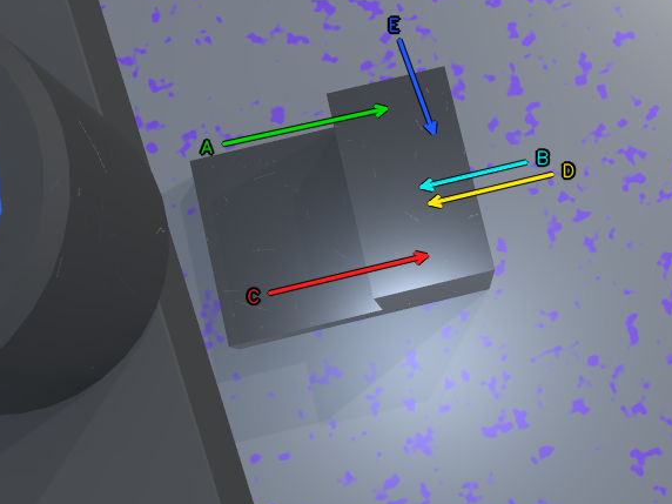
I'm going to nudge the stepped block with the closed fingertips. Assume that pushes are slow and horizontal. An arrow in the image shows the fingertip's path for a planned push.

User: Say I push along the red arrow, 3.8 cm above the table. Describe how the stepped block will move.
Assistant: It slides, and turns counterclockwise by about 25° (seen from above).
